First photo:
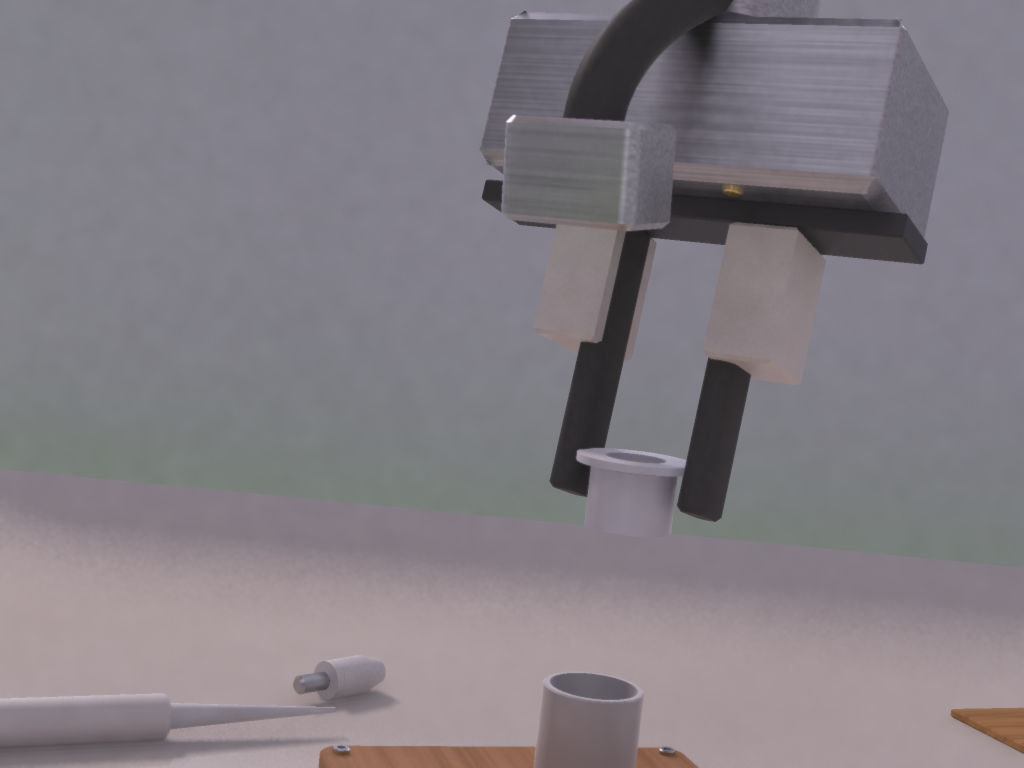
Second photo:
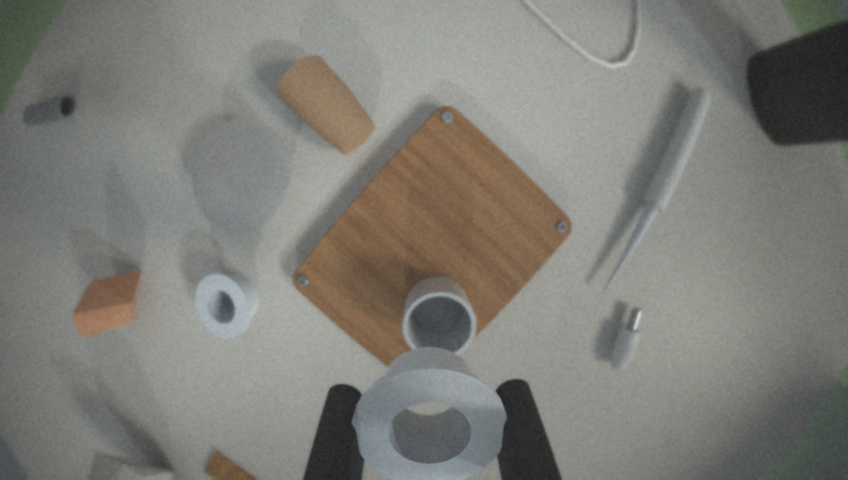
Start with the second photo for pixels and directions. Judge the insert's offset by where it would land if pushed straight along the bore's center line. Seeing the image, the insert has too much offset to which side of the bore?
The left

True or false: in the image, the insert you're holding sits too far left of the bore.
True
